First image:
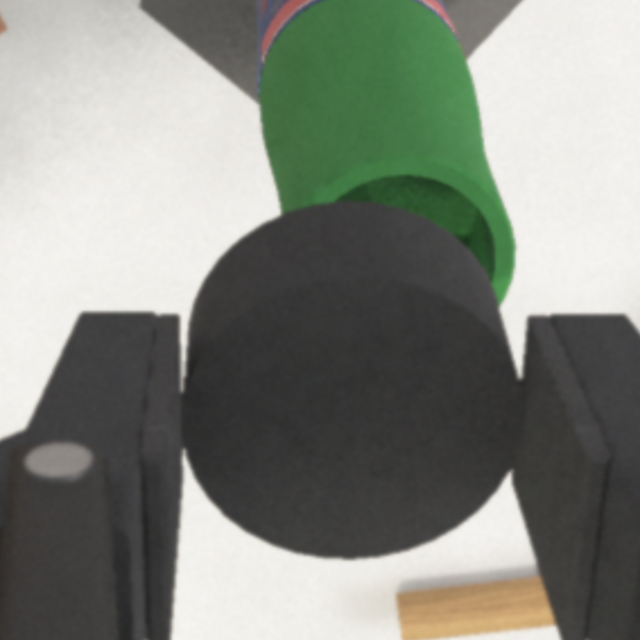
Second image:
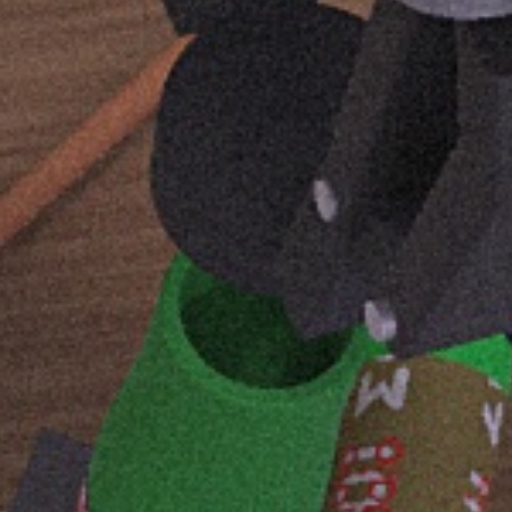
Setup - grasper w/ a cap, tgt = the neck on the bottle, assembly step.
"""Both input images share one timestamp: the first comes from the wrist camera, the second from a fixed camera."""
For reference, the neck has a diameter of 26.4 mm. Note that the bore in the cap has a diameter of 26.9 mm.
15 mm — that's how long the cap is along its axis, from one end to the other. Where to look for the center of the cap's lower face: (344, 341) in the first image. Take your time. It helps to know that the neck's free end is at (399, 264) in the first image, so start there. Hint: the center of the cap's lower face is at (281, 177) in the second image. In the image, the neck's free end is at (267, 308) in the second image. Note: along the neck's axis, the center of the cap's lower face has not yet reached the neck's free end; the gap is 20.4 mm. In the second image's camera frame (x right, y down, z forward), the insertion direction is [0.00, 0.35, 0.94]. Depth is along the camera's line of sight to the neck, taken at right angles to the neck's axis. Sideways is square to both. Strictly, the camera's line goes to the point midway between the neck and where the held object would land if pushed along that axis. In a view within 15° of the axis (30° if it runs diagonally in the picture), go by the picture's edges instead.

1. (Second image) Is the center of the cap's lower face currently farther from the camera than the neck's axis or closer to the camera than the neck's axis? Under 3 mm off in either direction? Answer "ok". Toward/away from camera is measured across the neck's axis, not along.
farther
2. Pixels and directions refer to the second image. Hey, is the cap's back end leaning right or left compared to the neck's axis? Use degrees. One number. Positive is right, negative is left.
-3
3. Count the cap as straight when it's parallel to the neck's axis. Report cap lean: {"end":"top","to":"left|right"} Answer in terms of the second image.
{"end":"top","to":"left"}
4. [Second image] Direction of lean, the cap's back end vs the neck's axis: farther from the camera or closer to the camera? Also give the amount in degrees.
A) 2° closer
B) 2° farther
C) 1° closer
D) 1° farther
A
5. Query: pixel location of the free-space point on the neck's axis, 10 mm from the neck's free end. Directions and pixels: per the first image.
(408, 305)
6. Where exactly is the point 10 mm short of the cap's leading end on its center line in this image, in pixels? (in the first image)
(349, 398)
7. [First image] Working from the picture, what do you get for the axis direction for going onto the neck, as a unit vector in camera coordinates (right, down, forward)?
[-0.01, -0.48, 0.88]
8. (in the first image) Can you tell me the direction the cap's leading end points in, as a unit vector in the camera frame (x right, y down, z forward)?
[0.00, -0.53, 0.85]
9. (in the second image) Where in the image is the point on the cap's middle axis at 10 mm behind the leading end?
(290, 139)
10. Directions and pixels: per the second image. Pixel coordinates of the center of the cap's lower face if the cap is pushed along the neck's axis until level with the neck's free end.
(256, 252)
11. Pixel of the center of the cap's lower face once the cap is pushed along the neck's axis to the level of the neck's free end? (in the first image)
(333, 253)
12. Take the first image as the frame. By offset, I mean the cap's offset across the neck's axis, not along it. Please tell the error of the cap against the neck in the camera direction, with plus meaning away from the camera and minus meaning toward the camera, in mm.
-2.7 mm
